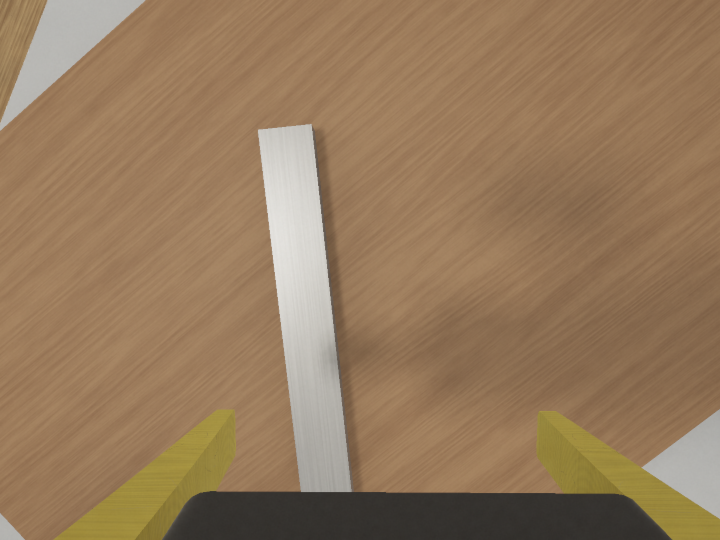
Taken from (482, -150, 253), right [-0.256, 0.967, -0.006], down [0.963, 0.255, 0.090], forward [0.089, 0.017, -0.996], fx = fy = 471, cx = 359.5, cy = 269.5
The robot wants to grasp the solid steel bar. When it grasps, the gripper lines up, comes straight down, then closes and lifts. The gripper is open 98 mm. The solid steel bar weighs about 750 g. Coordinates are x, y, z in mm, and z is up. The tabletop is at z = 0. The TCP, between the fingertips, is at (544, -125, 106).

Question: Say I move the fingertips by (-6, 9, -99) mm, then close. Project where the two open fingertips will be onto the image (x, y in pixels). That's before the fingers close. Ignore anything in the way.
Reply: (305, 345) and (488, 346)

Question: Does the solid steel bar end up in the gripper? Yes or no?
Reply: No

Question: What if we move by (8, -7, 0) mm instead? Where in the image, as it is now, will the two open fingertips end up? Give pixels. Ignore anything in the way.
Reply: (209, 447) and (509, 448)

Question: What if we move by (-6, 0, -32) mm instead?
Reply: (261, 383) and (512, 384)
